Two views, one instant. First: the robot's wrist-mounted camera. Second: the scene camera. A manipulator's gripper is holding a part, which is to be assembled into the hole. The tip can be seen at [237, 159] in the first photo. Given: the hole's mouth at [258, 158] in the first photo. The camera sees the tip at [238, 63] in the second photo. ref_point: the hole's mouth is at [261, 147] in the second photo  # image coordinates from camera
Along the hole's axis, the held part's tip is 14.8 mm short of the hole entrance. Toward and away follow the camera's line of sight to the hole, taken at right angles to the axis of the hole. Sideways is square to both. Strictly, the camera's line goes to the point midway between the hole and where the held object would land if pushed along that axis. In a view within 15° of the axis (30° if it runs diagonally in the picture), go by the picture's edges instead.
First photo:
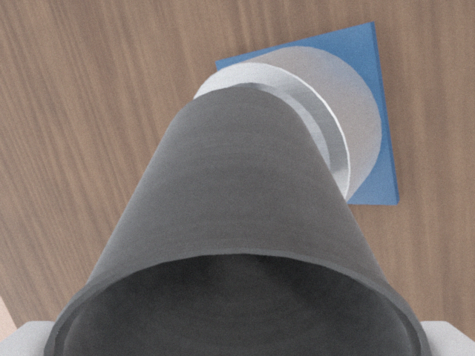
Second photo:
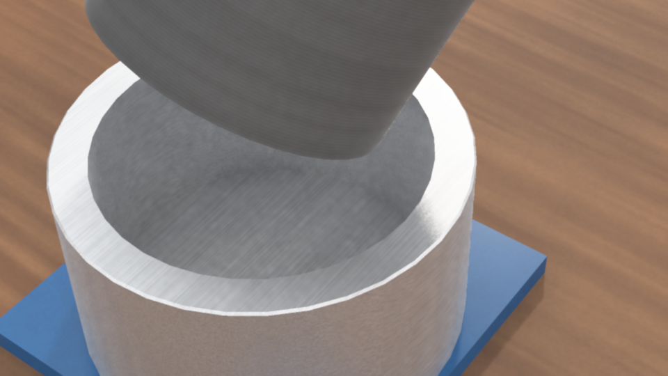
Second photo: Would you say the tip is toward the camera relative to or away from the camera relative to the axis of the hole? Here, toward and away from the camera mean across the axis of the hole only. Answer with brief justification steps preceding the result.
The second photo: tip at [238, 63], hole at [261, 147]
The first photo: tip at [237, 159], hole at [258, 158]
Let g be the gap along the axis, d the offset away from the second photo's camera, and s the offset to the right in the second photo
s ≈ -2.6 mm
In the second photo it looks 14.0 mm out along the axis: 0.73 g + 0.68 d + 0.01 s = 14.0
In the first photo it looks 6.3 mm out along the axis: 0.62 g - 0.75 d - 0.23 s = 6.3
Solving: g = 14.9 mm, d = 4.7 mm
Answer: Away
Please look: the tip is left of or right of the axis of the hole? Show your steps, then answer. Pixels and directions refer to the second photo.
Tip at [238, 63], hole at [261, 147]
Gap along the axis ≈ 14.8 mm
Pushed straight in, it lands at [244, 130]
Its miss has a component of 15.3 px left
Scale that way ≈ 5.87 px/mm
Offset = 15.3 / 5.87 = 2.6 mm
Answer: Left
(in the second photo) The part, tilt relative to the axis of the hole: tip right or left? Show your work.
Tip at [238, 63]
10 mm back along its center line: [264, 11]
If it were straight, that would be at [233, 14]
The difference has a component of 31.5 px right
At about 6.29 px/mm, that's 31.5 / 6.29 = 5.0 mm
Its rear end leans asin(5.0 / 10) = 30° that way, so its tip points left
Answer: Left
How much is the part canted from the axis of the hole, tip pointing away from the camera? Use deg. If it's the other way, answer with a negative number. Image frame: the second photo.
-15
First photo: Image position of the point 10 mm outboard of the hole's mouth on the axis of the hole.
[244, 168]
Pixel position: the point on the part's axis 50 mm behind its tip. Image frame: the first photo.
[237, 255]
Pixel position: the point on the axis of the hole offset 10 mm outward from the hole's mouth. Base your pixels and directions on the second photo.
[257, 103]
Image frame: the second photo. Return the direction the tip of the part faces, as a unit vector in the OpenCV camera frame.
[-0.46, 0.80, 0.40]
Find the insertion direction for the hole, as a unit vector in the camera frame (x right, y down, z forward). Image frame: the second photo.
[0.02, 0.70, 0.71]
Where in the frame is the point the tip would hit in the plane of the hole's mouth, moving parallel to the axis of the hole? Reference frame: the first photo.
[258, 145]
